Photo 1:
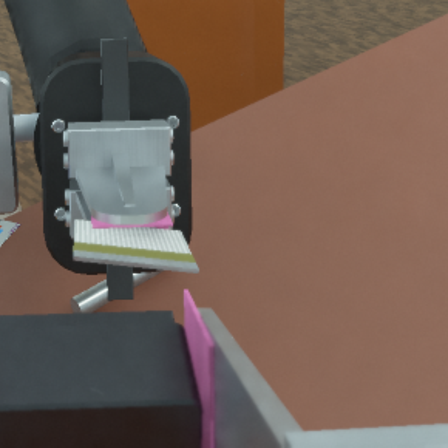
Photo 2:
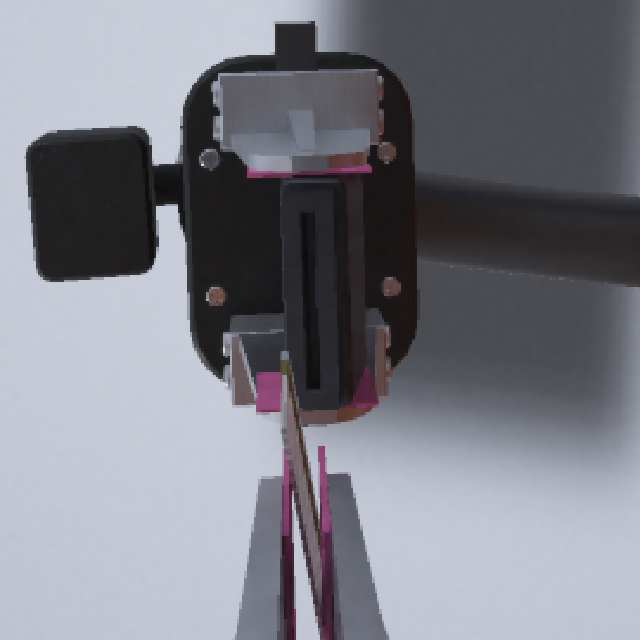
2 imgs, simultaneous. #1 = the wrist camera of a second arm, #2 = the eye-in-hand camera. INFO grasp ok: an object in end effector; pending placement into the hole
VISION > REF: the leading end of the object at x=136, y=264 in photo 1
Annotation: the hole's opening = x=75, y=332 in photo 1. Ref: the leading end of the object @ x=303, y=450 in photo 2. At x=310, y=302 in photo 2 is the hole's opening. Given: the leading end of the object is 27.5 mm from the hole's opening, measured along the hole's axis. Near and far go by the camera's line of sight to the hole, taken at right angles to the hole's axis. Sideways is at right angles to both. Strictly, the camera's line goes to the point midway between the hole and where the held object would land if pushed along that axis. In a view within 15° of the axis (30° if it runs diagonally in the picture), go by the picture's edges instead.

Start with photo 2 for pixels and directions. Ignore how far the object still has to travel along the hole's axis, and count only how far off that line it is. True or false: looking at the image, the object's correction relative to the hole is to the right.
False
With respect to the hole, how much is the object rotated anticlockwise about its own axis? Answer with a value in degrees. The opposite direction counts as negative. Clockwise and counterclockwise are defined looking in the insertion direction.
8
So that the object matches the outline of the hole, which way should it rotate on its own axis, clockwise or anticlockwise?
Clockwise
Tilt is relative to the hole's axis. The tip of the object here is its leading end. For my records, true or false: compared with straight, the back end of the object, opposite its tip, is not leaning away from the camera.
True
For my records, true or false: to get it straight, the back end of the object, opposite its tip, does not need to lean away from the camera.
False
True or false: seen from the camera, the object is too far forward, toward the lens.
False
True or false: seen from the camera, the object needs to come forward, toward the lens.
True
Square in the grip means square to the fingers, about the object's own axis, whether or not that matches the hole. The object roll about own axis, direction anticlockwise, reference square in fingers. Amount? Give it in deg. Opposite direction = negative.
8
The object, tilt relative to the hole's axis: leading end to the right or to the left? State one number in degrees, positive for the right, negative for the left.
-10
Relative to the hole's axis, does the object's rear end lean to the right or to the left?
Right
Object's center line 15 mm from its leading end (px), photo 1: x=131, y=242
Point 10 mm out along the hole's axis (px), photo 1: x=76, y=299
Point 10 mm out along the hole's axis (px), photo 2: x=298, y=319
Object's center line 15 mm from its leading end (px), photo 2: x=304, y=498
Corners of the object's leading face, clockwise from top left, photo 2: x=281, y=353, x=288, y=352, x=324, y=545, x=317, y=547
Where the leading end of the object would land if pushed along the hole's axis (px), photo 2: x=335, y=382
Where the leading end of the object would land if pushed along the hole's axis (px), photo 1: x=147, y=346
